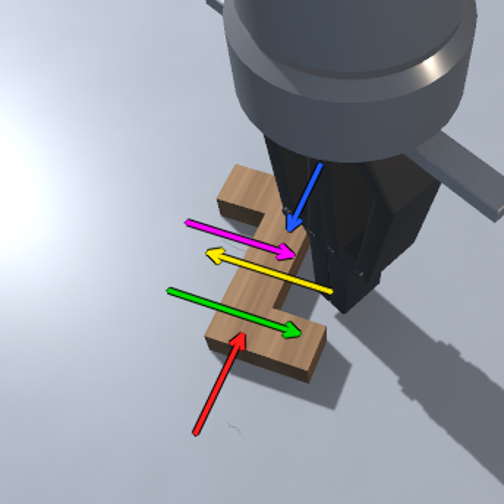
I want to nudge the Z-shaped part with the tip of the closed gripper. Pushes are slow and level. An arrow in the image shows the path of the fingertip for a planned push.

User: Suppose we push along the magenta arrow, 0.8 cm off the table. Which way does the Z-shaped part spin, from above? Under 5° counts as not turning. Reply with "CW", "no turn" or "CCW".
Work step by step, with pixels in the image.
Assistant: The push goes from (187, 222) to (291, 255).
In the image, it goes mostly right.
The center of mass is at (269, 267).
The push's line passes above the center of mass.
Pushing right, above the center of mass, turns it clockwise.
Answer: CW
